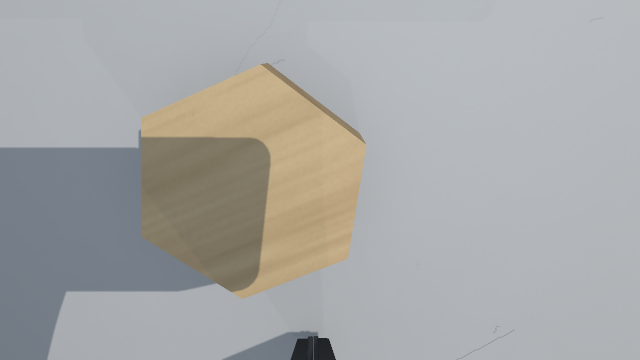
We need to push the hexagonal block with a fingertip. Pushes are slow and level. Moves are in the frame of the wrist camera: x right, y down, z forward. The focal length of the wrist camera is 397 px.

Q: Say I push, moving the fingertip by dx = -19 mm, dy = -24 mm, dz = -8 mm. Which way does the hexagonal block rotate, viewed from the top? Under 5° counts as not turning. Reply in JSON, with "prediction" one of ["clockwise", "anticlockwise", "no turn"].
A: {"prediction": "clockwise"}
